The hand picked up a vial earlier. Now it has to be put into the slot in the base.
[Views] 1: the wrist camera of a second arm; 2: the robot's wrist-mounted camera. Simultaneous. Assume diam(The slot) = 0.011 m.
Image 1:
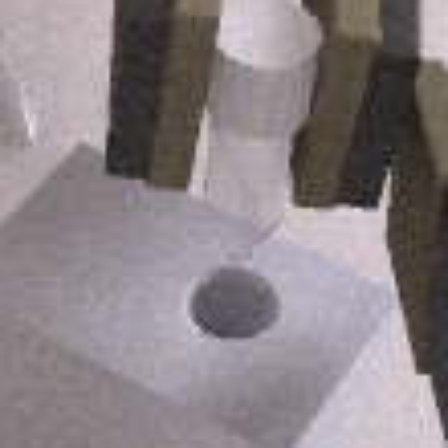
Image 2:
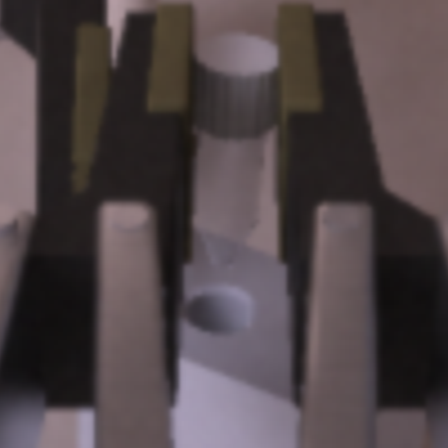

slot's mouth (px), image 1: [230, 303]
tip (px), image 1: [236, 255]
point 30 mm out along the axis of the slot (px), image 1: [252, 139]
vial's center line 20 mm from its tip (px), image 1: [251, 143]
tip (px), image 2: [222, 263]
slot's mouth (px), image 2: [218, 308]
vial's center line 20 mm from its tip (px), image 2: [230, 156]
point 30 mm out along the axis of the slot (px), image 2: [230, 152]
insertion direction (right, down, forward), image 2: [-0.07, 0.87, 0.49]
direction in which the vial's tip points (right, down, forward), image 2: [-0.07, 0.87, 0.49]
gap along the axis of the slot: 9 mm
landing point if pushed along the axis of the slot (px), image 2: [218, 308]
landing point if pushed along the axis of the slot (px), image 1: [230, 302]
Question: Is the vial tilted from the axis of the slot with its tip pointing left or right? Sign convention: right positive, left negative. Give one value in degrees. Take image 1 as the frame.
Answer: 0.0
